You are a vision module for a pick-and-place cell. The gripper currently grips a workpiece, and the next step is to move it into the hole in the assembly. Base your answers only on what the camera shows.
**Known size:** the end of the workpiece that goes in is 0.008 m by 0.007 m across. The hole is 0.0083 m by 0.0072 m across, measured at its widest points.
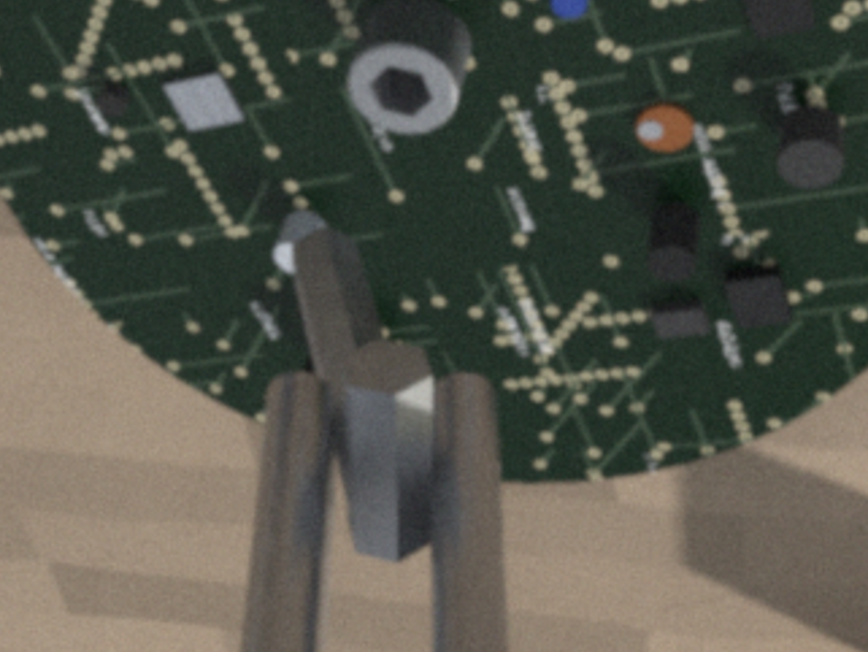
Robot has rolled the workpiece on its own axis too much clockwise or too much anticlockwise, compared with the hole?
clockwise
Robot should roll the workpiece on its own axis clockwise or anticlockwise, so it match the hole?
anticlockwise
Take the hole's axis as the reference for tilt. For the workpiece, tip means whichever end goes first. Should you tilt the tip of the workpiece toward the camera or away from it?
toward
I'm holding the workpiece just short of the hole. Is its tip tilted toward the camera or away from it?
Away from the camera.
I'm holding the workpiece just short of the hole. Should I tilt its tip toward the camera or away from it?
Toward the camera.
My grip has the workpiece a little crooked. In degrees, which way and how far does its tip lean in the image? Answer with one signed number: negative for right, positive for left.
18°
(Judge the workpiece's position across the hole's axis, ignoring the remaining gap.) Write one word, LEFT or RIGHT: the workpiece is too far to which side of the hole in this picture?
LEFT
